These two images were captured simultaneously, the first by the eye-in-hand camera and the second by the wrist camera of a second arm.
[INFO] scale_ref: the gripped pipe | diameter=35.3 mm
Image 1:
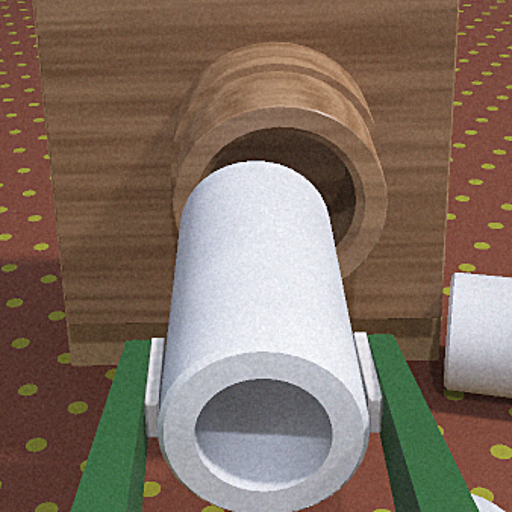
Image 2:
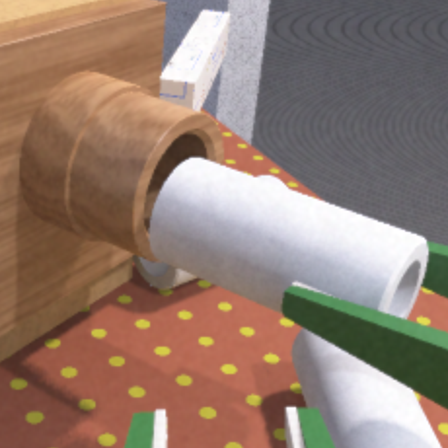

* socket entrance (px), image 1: (279,206)
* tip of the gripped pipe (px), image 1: (254,229)
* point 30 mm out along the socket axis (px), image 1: (285,267)
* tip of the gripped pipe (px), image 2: (182,210)
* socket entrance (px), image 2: (181,189)
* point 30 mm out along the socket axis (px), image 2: (260,219)
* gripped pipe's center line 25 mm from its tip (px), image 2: (249,236)
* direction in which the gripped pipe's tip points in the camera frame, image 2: [-0.81, -0.35, 0.47]
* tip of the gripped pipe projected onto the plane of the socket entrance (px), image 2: (169,205)
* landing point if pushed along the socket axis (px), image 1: (254,220)
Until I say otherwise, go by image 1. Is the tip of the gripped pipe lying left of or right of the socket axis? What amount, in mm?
6.2 mm left
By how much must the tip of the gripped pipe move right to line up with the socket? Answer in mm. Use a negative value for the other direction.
6.2
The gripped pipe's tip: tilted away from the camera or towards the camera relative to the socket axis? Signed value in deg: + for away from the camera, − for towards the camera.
-0.3
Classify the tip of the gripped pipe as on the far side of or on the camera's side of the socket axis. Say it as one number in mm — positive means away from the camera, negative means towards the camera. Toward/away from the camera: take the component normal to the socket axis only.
3.3
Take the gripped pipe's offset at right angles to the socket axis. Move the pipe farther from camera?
No
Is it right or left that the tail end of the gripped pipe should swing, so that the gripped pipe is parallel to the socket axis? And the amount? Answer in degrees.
0.0°
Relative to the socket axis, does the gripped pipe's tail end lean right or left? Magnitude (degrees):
0.0°
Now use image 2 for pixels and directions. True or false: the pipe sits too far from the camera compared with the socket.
False
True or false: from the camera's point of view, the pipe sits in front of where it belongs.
True
